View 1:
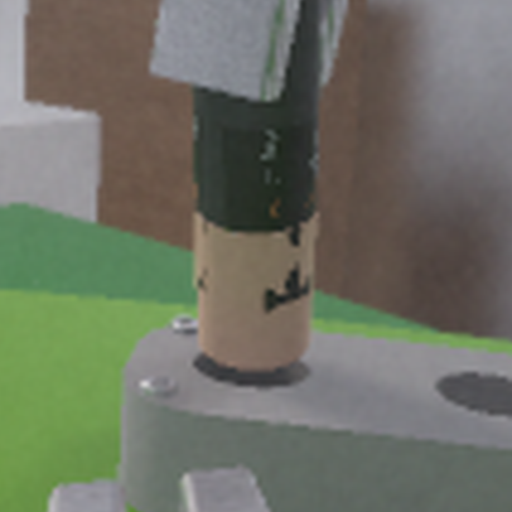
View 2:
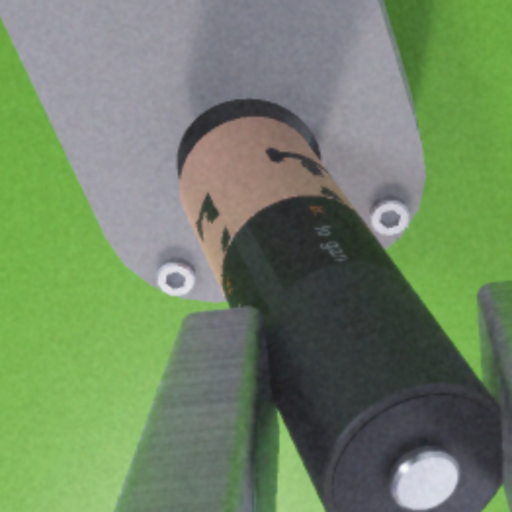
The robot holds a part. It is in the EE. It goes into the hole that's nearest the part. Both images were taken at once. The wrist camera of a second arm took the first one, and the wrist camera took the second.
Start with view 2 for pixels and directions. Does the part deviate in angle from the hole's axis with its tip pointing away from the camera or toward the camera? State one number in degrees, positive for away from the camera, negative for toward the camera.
4
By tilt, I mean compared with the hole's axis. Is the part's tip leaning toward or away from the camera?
It's leaning away from the camera.
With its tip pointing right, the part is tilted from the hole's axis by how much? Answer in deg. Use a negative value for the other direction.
-15
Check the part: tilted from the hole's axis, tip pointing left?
yes
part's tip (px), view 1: (254, 340)
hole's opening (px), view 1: (251, 366)
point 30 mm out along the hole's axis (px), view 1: (270, 133)
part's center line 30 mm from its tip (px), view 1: (256, 120)
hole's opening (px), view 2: (249, 165)
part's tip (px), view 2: (248, 180)
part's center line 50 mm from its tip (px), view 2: (420, 472)
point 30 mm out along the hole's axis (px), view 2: (241, 325)
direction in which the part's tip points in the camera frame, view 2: [-0.30, -0.48, 0.83]
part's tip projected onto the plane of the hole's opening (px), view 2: (248, 165)
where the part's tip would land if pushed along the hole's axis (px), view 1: (252, 366)
